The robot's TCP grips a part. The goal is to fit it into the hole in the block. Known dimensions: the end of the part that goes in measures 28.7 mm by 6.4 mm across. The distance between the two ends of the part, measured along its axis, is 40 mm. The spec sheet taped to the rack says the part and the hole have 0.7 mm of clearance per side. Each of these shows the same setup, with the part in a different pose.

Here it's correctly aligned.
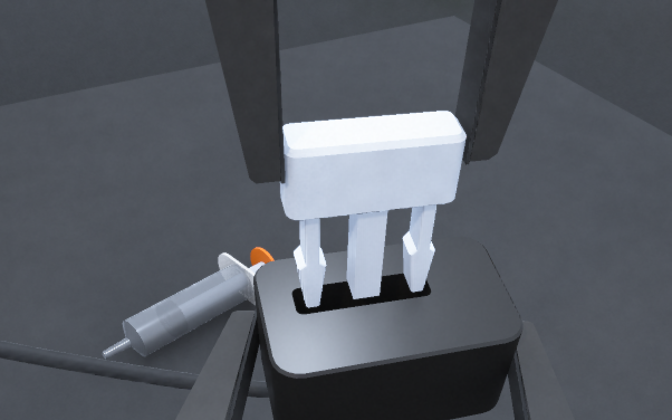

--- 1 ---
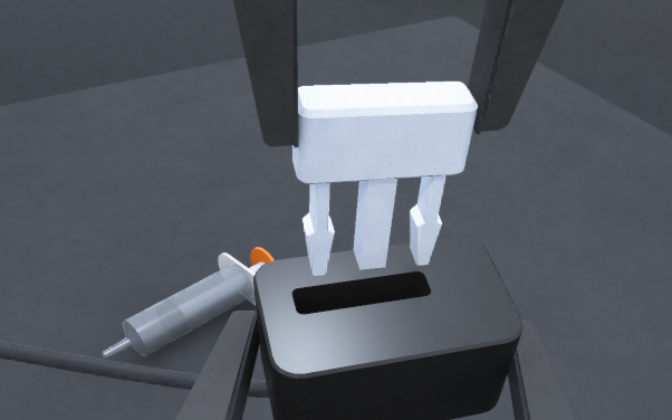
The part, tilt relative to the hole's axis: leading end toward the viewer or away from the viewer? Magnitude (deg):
Toward, 1°
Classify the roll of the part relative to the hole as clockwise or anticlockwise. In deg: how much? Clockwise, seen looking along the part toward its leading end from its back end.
Clockwise, 2°
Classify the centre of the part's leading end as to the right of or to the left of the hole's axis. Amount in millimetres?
Right, 0.9 mm
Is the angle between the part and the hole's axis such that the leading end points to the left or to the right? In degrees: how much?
Left, 1°
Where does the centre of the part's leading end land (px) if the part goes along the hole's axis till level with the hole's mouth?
[368, 273]

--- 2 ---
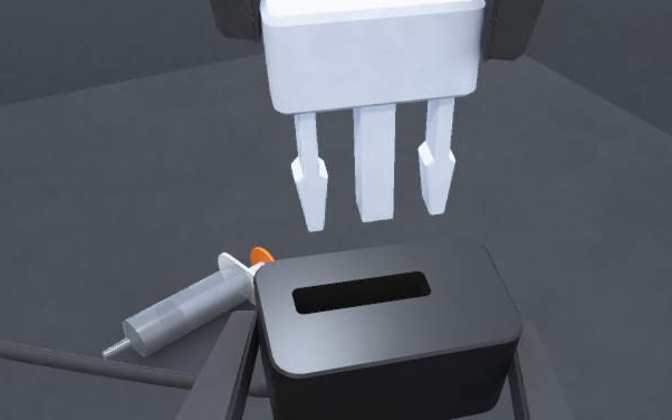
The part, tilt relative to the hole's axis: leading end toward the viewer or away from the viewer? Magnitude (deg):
0°
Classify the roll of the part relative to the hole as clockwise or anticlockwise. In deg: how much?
Clockwise, 2°
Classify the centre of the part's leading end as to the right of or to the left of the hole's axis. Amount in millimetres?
Right, 1.2 mm
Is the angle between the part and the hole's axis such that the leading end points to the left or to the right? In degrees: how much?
Right, 4°
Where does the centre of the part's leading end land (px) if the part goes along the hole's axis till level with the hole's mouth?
[367, 301]

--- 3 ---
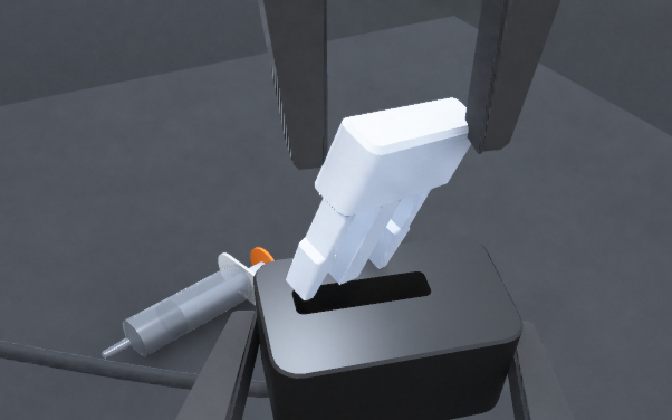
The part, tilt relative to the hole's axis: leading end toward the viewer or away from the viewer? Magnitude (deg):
Toward, 2°
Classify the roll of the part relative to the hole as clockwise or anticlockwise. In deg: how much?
Anticlockwise, 30°
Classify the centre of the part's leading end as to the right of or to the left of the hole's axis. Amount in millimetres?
Left, 5.4 mm
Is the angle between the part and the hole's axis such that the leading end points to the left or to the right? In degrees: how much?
Left, 19°
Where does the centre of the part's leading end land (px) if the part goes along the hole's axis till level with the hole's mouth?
[338, 285]

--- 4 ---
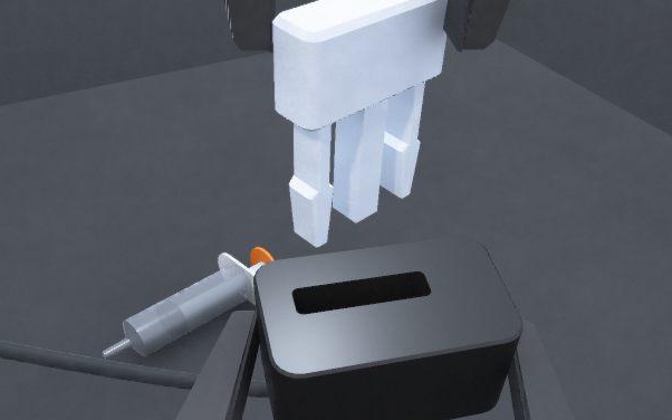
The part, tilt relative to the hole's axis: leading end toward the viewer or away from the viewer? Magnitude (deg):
Toward, 3°
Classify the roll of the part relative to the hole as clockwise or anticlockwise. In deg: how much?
Anticlockwise, 32°
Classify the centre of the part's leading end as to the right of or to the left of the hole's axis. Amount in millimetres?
Left, 2.6 mm
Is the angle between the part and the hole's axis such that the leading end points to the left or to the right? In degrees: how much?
Left, 1°
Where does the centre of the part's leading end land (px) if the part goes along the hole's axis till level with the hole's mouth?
[350, 291]
